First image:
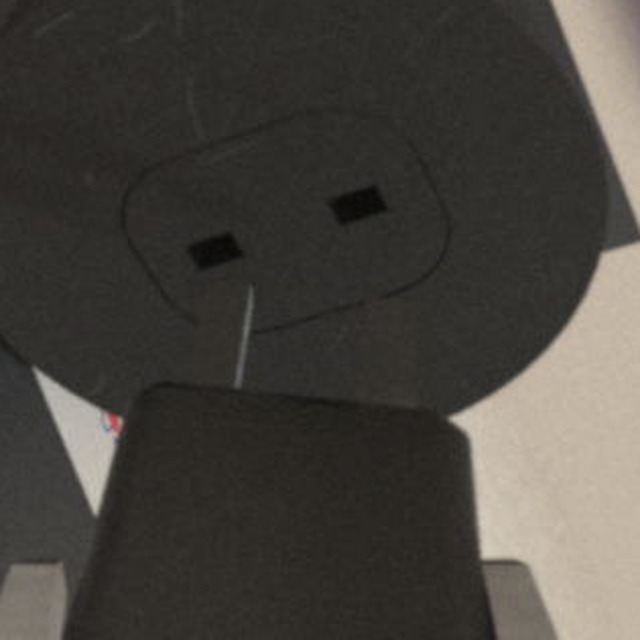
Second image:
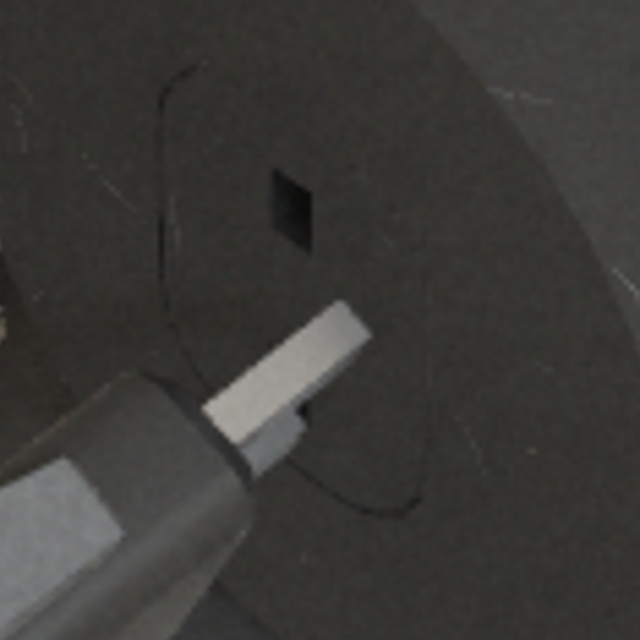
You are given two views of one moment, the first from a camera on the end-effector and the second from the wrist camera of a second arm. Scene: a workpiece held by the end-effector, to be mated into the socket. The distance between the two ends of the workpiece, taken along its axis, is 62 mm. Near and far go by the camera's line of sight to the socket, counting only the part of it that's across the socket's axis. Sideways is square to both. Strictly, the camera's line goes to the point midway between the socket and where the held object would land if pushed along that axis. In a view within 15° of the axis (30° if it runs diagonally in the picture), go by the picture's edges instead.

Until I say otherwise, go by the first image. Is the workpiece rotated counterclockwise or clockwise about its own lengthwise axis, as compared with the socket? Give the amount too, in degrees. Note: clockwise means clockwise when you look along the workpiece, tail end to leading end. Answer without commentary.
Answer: 24.6° clockwise
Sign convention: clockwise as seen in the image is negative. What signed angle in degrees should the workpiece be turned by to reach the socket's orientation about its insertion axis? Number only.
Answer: 24.6
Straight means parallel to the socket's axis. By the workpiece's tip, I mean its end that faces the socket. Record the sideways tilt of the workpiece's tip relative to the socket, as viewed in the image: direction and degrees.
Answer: Right, 4.6°
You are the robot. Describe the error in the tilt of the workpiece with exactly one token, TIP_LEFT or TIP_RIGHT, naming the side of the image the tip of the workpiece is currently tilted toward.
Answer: TIP_RIGHT
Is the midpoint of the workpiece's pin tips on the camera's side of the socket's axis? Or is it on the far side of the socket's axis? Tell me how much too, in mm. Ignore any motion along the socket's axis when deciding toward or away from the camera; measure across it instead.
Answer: 7.6 mm to the far side
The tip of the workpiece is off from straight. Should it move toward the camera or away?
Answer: away
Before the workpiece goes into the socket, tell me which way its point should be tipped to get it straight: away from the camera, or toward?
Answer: Away
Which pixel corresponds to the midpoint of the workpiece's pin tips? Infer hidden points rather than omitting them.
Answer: (308, 297)
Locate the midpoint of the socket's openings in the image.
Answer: (284, 228)
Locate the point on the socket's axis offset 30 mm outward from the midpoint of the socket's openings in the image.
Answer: (279, 439)
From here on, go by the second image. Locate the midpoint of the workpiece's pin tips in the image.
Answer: (317, 375)
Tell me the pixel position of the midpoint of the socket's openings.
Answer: (290, 299)
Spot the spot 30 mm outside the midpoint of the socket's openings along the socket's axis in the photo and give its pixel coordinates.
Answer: (32, 475)
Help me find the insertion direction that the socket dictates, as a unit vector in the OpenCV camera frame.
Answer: [0.67, -0.46, 0.59]
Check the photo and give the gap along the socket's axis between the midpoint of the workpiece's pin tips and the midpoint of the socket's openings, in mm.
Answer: 4.8
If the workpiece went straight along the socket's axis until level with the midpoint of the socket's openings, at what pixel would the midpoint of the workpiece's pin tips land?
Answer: (355, 348)
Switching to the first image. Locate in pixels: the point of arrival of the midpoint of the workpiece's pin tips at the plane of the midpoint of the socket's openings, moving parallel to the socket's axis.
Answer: (308, 269)
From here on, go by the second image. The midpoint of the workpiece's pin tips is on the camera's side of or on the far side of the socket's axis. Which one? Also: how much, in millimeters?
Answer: 4.6 mm to the camera's side
